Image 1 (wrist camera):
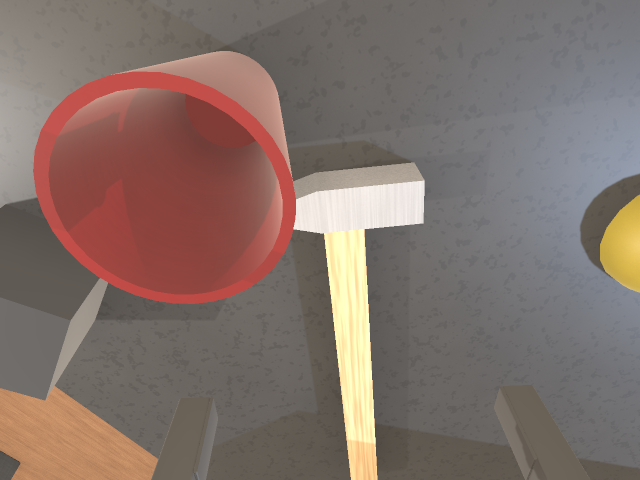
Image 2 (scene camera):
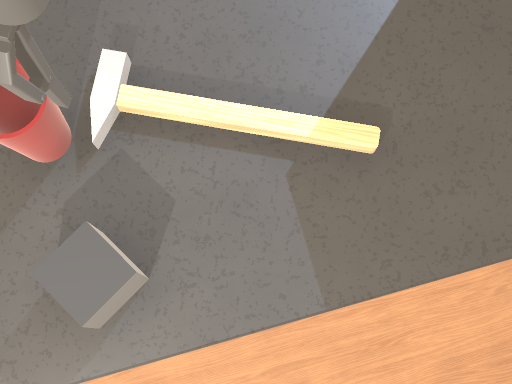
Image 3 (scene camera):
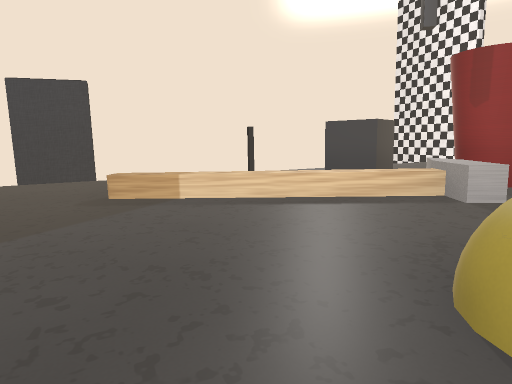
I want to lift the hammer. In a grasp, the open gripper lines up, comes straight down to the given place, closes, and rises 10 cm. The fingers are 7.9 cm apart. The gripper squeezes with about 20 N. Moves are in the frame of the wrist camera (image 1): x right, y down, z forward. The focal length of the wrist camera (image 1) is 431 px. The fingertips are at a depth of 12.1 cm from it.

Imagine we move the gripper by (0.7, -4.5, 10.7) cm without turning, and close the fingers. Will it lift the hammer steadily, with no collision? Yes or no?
Yes
